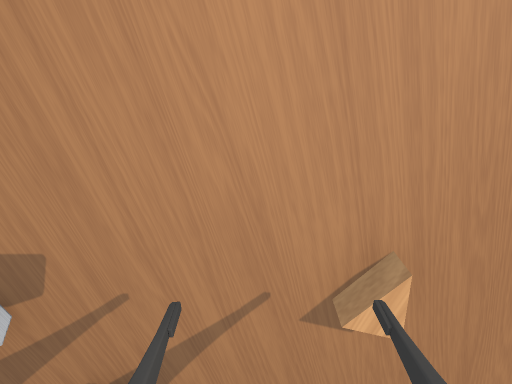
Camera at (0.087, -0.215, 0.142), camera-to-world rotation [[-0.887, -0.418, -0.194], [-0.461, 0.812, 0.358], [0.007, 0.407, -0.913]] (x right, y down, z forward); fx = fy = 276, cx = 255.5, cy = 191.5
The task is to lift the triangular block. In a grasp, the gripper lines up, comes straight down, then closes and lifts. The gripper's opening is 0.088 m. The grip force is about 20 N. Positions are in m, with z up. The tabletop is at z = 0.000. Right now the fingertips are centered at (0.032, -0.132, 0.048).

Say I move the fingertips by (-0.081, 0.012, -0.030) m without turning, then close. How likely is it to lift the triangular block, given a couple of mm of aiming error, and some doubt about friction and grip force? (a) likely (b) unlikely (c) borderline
c
